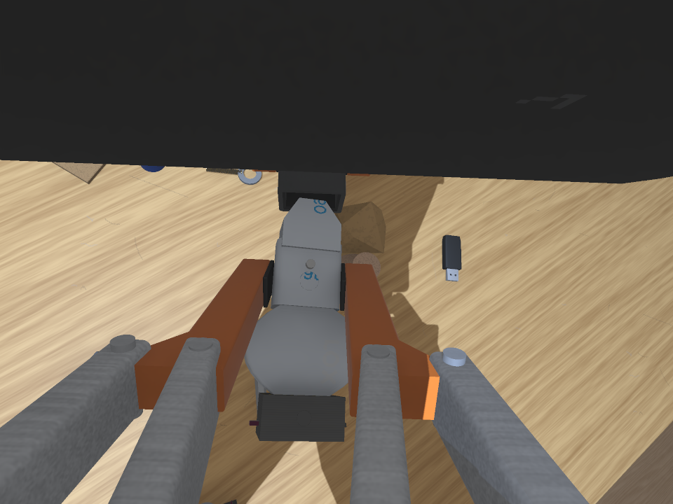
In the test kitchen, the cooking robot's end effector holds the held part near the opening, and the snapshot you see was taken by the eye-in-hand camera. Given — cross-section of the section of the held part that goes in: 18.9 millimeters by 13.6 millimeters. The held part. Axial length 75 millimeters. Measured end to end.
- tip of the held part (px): (311,202)
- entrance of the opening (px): (311,202)
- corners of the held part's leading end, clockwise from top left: (299,197), (325,200), (322,207), (296,204)
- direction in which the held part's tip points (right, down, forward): [0.04, -0.96, 0.29]
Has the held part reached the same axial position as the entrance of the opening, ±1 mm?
no
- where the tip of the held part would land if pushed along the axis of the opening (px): (311,186)
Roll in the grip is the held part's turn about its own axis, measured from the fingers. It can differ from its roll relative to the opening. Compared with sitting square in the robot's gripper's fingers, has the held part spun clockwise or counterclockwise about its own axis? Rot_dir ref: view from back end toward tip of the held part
clockwise
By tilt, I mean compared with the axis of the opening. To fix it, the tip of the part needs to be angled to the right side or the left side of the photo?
It needs to be angled to the left side.
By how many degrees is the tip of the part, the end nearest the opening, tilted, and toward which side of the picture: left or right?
2.0° to the right
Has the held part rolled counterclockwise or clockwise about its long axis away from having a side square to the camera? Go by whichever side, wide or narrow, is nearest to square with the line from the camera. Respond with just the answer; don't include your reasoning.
clockwise
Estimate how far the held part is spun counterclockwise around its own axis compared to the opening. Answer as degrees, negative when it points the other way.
-7.9
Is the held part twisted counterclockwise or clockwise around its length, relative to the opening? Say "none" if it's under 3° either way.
clockwise
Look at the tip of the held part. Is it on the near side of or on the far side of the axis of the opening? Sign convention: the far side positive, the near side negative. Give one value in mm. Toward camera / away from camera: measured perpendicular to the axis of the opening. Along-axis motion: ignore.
-13.6
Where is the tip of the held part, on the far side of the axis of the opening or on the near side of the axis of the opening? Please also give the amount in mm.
13.6 mm to the near side
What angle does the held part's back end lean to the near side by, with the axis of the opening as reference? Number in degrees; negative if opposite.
-0.9
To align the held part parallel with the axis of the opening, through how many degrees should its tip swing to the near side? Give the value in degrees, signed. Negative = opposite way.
-0.9
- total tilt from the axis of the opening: 2.2°
